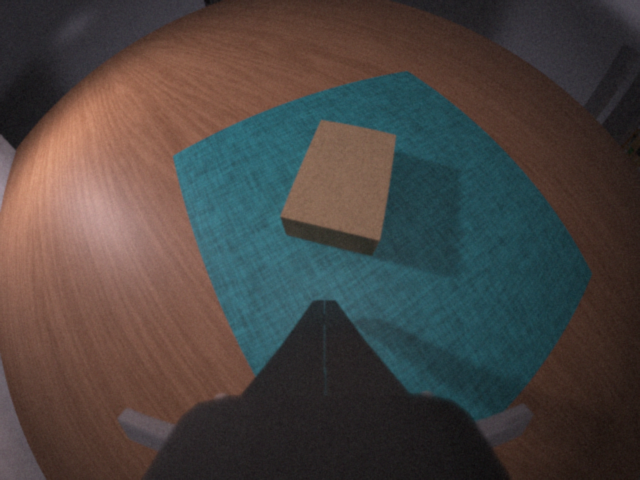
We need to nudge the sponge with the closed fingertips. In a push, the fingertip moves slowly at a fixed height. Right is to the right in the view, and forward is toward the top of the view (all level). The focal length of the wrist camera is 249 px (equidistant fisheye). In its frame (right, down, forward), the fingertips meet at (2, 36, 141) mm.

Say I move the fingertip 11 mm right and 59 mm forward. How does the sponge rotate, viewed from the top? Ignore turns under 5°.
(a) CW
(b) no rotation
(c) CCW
b

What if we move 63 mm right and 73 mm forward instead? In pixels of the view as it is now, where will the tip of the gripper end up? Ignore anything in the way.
(410, 196)

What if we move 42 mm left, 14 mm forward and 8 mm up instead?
(251, 276)

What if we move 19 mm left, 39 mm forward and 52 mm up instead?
(281, 194)
